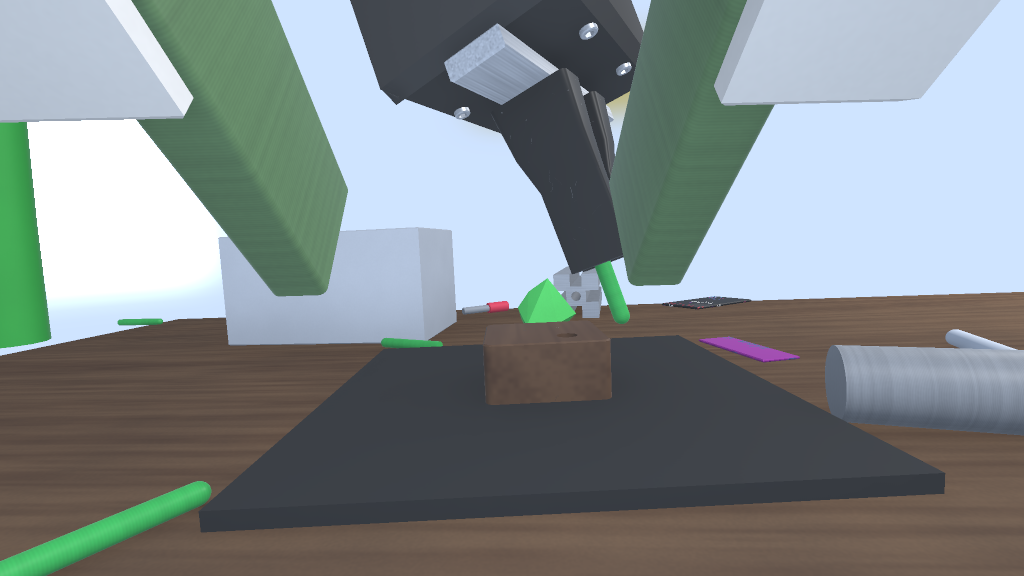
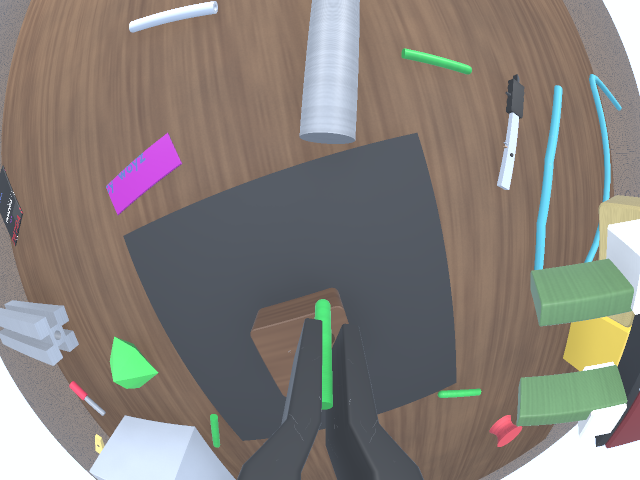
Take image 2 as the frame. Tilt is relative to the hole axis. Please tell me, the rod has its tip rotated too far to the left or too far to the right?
Too far to the right.
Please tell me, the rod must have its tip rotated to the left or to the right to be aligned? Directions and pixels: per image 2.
To the left.
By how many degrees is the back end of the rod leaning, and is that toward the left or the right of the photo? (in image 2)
6°, toward the left.
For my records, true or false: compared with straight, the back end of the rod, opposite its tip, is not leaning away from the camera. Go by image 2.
False
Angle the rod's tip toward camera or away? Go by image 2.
away
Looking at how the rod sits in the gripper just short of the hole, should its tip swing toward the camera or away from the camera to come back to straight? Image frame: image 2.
Its tip should swing 18° away from the camera.
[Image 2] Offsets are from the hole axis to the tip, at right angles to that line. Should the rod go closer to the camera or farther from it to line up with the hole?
Farther
